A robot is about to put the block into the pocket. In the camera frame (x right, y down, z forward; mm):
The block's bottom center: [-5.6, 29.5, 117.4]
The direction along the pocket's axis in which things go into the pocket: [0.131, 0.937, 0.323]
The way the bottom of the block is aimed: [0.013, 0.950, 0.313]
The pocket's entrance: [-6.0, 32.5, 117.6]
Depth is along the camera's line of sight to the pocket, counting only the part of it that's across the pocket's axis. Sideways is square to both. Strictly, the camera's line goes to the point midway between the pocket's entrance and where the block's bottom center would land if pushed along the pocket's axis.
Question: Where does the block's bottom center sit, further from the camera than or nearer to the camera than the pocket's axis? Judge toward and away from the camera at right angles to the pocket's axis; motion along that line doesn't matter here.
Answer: further

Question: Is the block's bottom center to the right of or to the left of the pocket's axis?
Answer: right

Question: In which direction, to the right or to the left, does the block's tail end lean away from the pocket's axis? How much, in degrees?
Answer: 7° right
